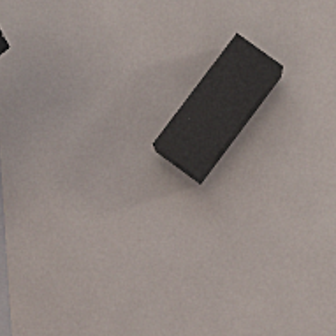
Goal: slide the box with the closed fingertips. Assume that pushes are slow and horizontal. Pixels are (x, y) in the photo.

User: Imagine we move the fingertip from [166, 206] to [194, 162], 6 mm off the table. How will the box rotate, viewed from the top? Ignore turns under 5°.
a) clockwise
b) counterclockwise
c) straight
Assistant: c
